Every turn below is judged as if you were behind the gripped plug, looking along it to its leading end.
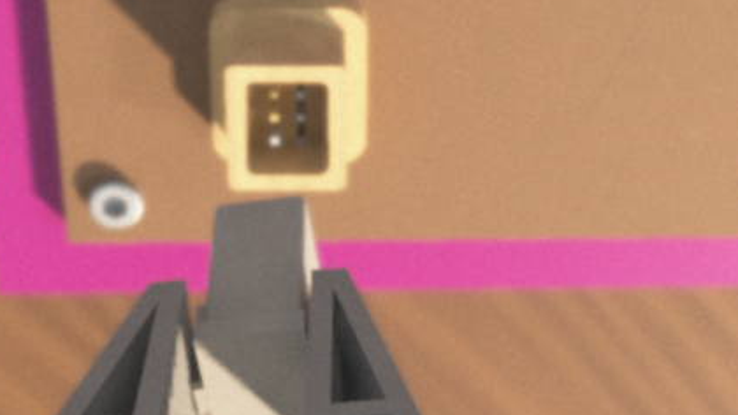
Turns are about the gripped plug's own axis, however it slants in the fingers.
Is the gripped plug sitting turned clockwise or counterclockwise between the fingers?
counterclockwise
